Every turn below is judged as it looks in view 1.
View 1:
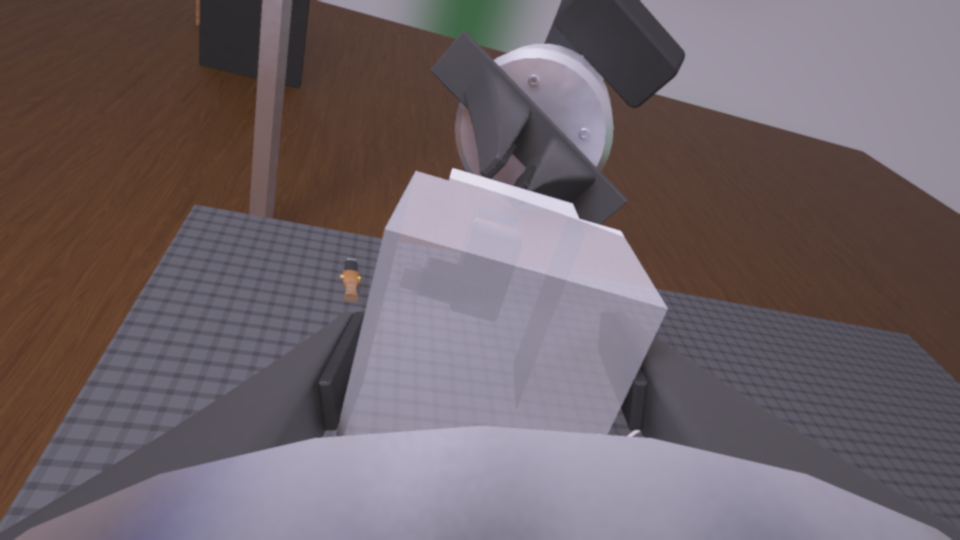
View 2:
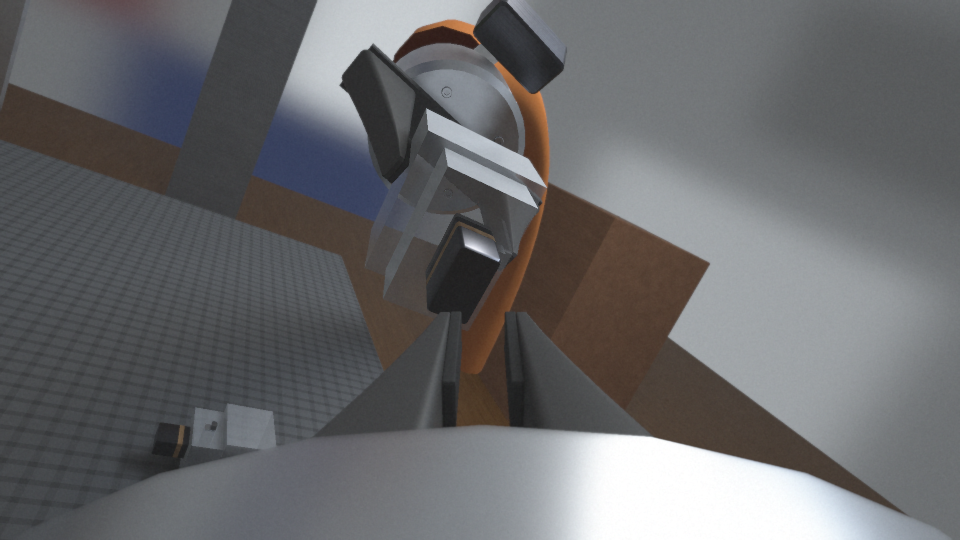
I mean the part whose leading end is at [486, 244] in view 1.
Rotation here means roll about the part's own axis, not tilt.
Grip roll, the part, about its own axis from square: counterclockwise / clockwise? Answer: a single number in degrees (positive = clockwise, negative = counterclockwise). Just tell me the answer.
+16
